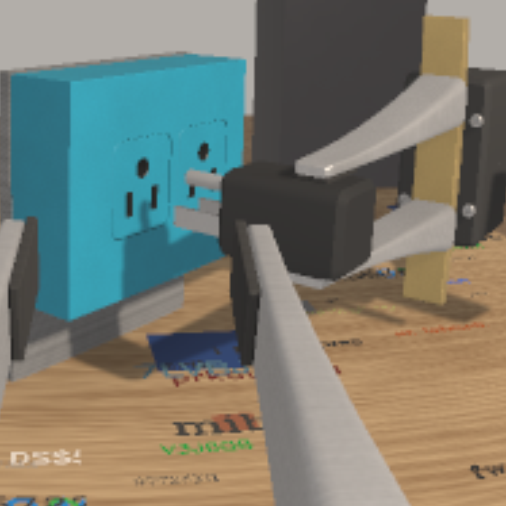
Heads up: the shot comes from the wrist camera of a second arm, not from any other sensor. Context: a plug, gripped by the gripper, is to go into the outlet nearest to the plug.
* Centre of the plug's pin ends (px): (187, 195)
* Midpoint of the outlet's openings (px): (142, 185)
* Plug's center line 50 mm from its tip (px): (332, 225)
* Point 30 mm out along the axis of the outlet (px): (219, 202)
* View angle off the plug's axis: 56°
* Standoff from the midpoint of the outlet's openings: 18.4 mm
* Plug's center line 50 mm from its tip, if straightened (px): (332, 224)
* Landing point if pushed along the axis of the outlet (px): (141, 185)
